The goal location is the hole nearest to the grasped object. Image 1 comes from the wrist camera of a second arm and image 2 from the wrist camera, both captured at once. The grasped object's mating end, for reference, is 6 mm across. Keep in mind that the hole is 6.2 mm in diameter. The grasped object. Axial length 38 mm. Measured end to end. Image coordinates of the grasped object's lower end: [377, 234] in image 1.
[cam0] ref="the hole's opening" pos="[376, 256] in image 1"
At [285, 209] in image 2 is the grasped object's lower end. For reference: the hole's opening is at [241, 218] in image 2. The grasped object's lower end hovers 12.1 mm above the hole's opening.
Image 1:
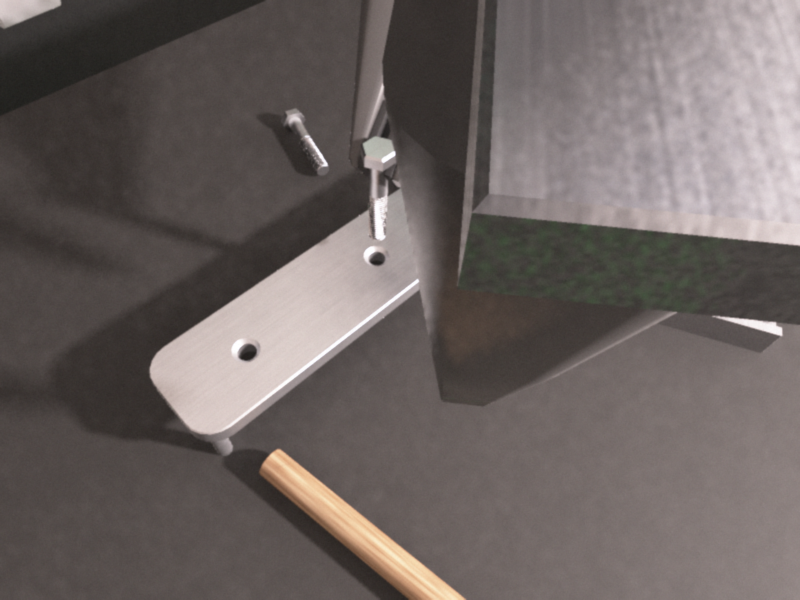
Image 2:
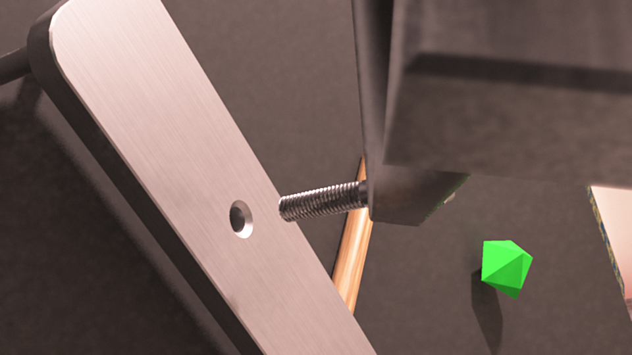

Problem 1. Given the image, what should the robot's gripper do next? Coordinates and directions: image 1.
It's lined up and straight, so push it straight in.
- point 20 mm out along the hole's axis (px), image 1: [377, 218]
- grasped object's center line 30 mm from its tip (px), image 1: [378, 168]
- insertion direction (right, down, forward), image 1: [-0.05, 0.55, 0.84]
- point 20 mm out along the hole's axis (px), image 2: [315, 203]
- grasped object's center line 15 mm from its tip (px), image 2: [344, 198]
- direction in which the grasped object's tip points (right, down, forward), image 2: [-0.85, 0.19, 0.49]
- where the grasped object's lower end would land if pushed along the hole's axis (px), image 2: [241, 218]
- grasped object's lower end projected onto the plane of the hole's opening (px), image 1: [376, 256]

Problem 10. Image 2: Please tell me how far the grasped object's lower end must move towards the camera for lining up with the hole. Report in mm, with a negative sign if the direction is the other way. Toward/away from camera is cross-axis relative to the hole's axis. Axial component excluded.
0.0
